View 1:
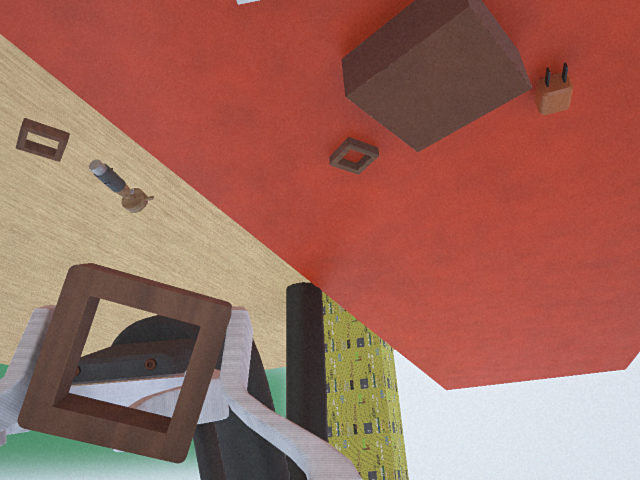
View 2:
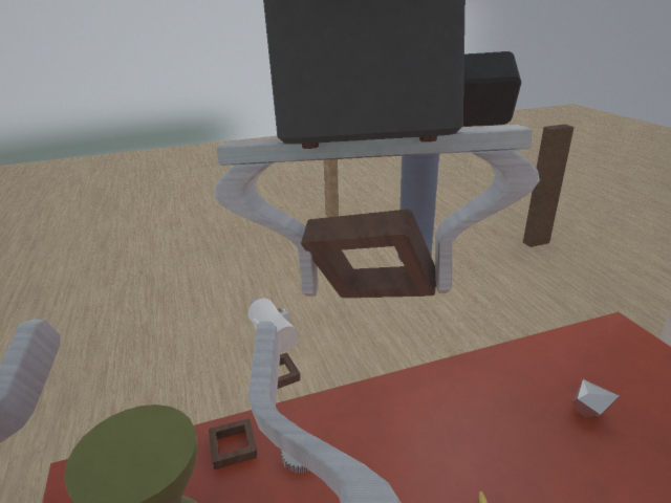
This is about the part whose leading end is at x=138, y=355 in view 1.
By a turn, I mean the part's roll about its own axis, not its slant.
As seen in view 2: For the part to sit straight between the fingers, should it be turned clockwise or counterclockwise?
clockwise
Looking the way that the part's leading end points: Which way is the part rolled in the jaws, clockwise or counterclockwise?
clockwise
